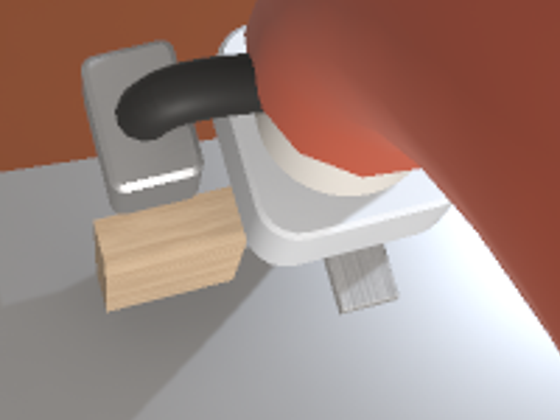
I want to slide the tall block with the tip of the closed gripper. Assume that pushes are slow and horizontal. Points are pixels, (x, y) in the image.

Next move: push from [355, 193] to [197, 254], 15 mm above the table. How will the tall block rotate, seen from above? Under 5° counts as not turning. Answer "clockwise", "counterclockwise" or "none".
none
